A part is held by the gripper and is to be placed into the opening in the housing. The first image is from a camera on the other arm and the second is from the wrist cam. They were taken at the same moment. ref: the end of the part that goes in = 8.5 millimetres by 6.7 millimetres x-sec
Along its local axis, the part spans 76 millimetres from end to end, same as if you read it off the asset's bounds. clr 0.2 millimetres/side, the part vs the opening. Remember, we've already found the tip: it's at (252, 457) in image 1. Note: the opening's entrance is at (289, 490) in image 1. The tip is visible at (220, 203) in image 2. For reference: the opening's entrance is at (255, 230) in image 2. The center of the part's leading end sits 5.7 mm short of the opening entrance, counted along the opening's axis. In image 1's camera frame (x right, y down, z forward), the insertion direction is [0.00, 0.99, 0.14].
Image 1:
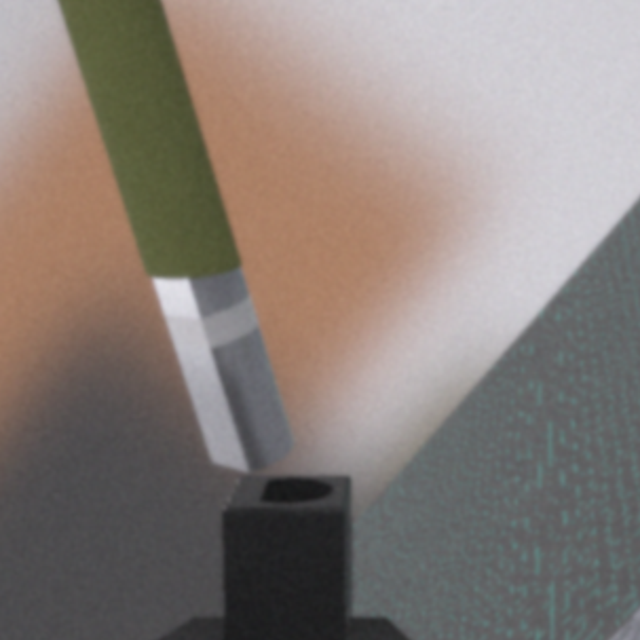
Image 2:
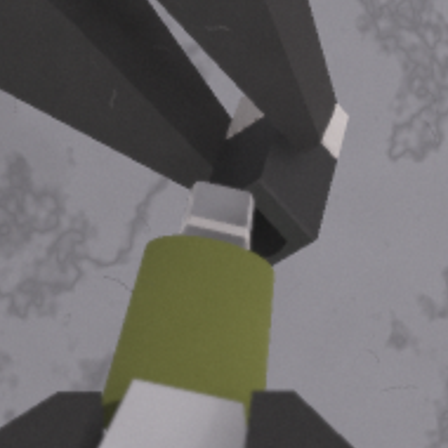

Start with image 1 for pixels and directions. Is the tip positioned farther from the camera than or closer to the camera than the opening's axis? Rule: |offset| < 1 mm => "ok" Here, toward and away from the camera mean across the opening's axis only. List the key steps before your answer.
Image 1: tip at (252, 457), opening at (289, 490)
Image 2: tip at (220, 203), opening at (255, 230)
Let g be the gap along the axis, d the offset away from image 1's camera, and s the offset to the right in image 1
s ≈ -3.6 mm
In image 1 it looks 3.2 mm out along the axis: 0.96 g + 0.29 d = 3.2
In image 2 it looks -5.3 mm across the axis (right is positive): 0.88 d - 0.48 s = -5.3
Solving: g = 5.7 mm, d = -8.0 mm
So: closer
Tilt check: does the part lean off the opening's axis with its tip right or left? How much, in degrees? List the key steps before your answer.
Tip at (252, 457)
30 mm back along its center line: (155, 152)
If it were straight, that would be at (246, 138)
The difference has a component of 89.7 px left
At about 11.2 px/mm, that's 89.7 / 11.2 = 8.0 mm
Its rear end leans asin(8.0 / 30) = 15° that way, so its tip points right
So: right, 15 degrees
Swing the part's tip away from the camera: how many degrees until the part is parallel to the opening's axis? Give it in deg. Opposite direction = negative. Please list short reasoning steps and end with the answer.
If it were straight, the part would be seen about 75° from end-on
It's seen about 72° from end-on
Its rear end leans 75 - 72 = 3° closer to the camera, so its tip points farther from the camera
So: -3
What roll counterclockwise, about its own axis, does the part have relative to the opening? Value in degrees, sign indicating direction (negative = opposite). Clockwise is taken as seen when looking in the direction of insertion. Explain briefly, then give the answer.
Across its tip, its midline runs from (223, 471) to (279, 443)
Matched to the opening, that would run from (219, 465) to (284, 449)
So it's rolled about 38° counterclockwise
So: +38
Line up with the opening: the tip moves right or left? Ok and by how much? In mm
right, 3.6 mm
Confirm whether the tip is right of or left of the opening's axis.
left
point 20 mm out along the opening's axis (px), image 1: (286, 294)
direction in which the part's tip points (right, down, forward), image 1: [0.26, 0.94, 0.22]
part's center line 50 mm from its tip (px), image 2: (186, 389)
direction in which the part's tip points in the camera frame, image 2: [0.01, -0.24, 0.97]
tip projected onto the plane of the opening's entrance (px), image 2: (229, 178)
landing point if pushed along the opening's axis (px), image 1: (253, 516)
